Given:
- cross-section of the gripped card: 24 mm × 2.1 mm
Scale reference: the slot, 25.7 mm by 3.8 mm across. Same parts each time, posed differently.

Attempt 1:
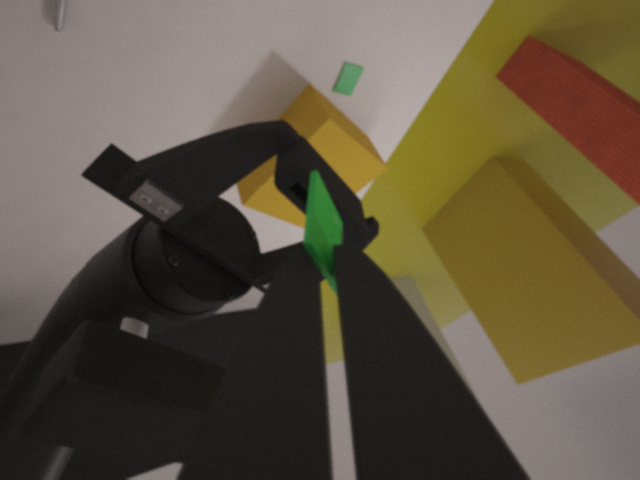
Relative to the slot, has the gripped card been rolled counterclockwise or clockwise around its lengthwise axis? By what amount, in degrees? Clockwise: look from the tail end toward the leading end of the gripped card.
17° clockwise
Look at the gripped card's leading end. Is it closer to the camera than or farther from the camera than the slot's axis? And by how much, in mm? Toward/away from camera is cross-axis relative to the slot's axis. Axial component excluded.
5.2 mm closer
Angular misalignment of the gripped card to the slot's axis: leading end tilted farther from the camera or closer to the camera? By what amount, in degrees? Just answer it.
3° closer
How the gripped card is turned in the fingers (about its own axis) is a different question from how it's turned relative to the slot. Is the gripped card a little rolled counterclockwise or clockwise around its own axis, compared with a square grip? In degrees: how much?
20° counterclockwise
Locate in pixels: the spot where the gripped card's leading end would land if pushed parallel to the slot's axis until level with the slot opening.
x=327, y=196

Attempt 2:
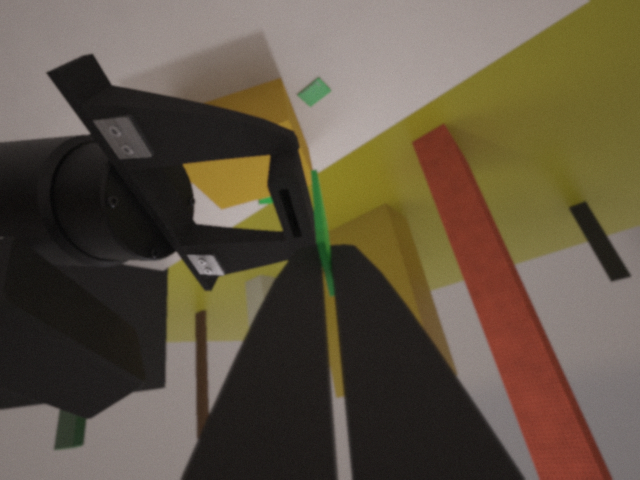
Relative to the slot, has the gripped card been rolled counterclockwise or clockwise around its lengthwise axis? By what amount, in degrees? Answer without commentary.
1° clockwise
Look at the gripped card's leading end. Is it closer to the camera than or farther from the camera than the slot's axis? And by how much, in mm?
17.7 mm closer
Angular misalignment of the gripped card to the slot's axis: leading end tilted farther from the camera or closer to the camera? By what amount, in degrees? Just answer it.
1° closer
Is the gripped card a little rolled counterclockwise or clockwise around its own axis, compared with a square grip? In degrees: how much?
7° counterclockwise
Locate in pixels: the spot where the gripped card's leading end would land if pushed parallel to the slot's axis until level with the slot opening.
x=317, y=177

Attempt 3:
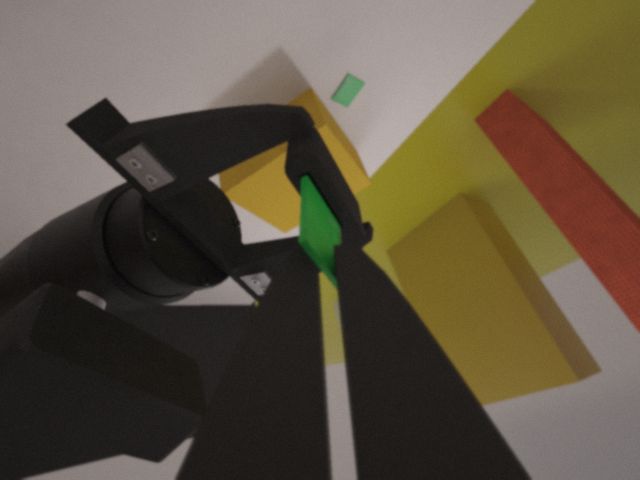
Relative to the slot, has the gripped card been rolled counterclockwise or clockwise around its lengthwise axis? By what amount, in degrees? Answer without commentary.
0°
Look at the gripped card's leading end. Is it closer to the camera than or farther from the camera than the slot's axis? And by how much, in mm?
0.3 mm closer
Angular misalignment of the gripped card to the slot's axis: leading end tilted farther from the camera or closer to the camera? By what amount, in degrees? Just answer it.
0°
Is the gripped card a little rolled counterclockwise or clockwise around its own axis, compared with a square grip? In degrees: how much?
26° counterclockwise
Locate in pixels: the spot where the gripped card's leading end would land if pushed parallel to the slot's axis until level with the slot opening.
x=321, y=202

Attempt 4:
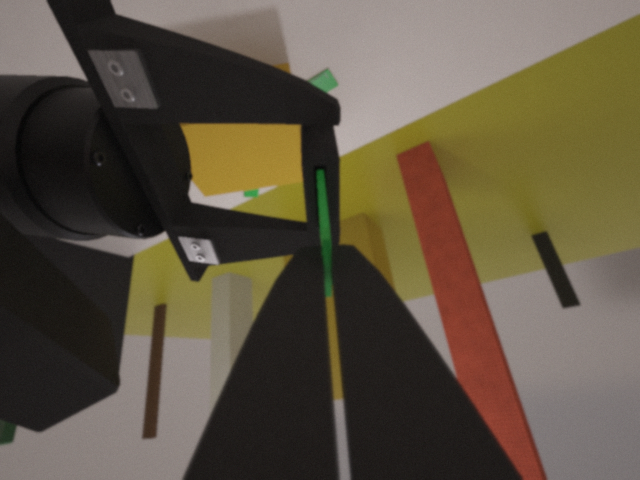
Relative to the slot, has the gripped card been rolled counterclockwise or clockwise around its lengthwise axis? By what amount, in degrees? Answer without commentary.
0°
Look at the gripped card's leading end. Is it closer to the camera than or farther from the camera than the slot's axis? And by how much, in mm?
0.0 mm
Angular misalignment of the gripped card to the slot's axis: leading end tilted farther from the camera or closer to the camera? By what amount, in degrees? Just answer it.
0°
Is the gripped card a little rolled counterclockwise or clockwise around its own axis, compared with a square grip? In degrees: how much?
0°
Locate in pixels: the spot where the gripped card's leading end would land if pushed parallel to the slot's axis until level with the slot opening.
x=321, y=198

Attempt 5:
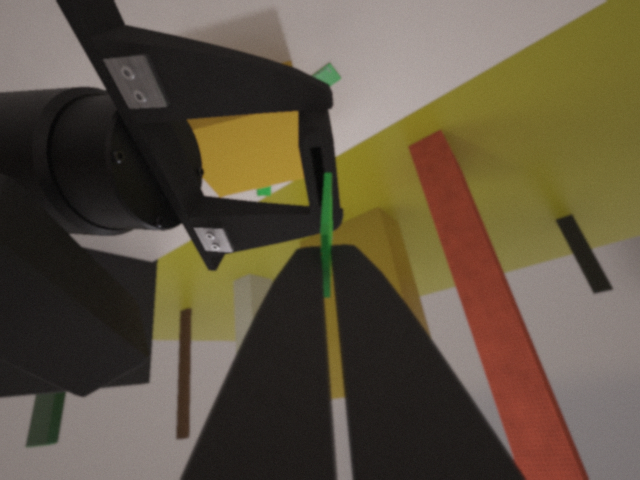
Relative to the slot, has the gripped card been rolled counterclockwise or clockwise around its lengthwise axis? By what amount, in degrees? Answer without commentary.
5° clockwise
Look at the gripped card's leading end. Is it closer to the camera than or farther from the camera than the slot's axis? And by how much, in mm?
2.4 mm farther
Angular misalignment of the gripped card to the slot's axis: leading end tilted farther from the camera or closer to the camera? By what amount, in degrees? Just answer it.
5° farther
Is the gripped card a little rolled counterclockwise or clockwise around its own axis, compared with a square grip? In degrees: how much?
0°
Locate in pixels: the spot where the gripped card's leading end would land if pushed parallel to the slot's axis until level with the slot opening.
x=326, y=183

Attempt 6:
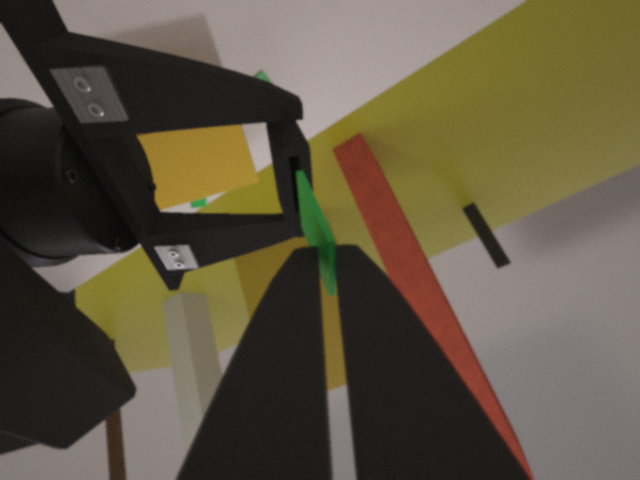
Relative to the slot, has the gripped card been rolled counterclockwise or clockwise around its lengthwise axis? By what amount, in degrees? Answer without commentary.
0°
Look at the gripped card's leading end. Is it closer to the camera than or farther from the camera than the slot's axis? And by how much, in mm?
4.9 mm closer
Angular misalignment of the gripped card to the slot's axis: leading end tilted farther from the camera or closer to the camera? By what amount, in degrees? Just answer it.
2° closer
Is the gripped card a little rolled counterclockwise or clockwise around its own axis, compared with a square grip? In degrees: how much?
0°
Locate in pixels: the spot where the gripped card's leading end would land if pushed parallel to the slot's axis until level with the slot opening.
x=292, y=176

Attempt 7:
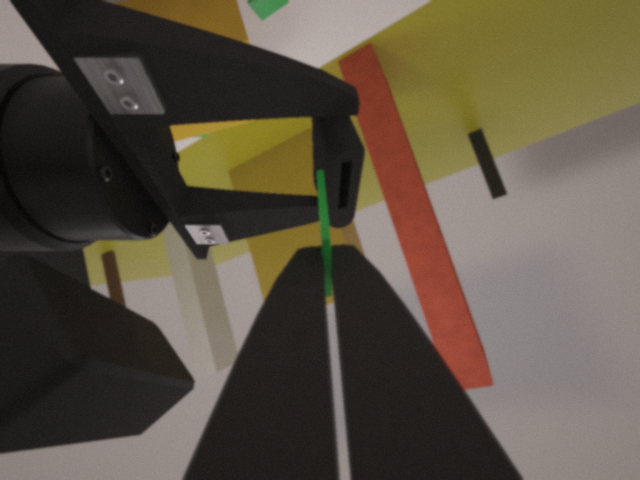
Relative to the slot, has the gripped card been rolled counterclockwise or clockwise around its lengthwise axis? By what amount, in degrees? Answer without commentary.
0°
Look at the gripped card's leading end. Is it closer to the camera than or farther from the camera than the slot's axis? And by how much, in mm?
5.2 mm closer
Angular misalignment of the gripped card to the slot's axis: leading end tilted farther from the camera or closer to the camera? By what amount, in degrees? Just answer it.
18° farther
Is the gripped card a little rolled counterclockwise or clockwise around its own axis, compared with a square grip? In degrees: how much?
0°
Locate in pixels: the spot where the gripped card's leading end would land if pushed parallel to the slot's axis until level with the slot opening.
x=317, y=187
